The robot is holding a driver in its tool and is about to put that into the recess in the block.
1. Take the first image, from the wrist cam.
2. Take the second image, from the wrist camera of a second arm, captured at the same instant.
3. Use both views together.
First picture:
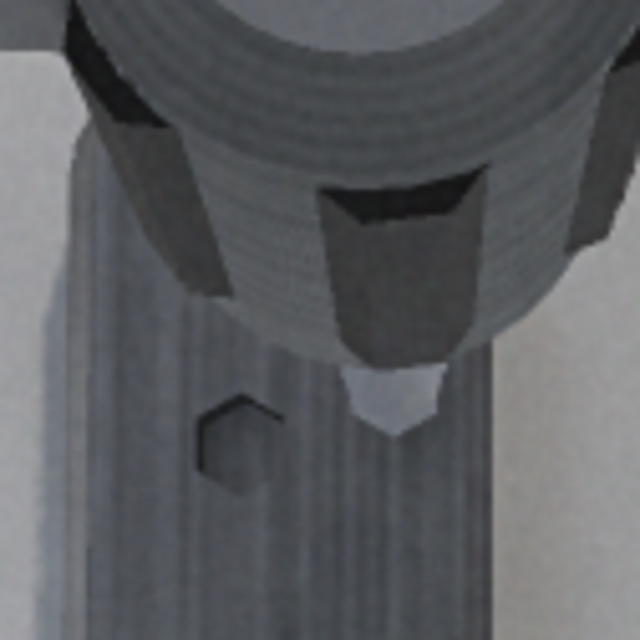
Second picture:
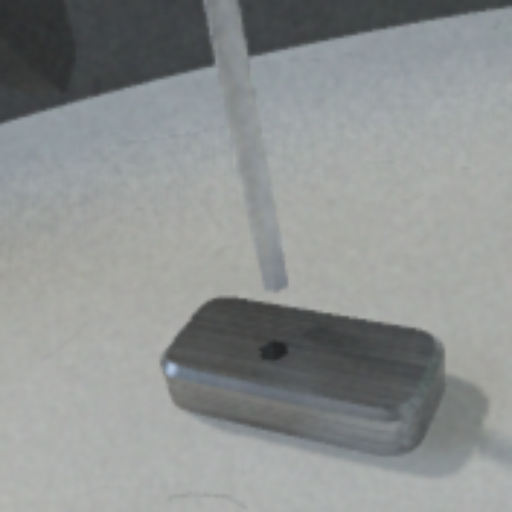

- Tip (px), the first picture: (394, 390)
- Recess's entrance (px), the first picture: (240, 444)
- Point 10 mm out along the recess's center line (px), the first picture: (229, 431)
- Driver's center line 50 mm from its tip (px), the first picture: (386, 262)
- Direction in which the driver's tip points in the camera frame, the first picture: [-0.01, 0.18, 0.98]
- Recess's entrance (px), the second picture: (273, 351)
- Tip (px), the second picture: (276, 285)
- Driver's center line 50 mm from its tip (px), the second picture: (233, 66)
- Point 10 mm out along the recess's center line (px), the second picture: (266, 314)
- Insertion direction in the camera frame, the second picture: [0.08, 0.76, 0.64]
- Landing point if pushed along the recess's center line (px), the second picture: (282, 319)
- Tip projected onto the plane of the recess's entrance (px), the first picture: (397, 403)

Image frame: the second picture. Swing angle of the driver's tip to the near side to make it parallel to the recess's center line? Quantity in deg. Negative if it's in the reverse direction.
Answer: -2

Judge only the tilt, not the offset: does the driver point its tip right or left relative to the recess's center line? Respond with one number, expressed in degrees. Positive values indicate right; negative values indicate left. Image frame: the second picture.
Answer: +1

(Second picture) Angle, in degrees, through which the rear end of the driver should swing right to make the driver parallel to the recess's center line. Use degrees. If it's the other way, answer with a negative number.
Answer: +1

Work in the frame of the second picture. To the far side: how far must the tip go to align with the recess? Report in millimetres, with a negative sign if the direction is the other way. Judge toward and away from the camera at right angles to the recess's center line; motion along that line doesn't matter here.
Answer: -10.3

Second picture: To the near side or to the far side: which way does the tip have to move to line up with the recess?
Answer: Near side
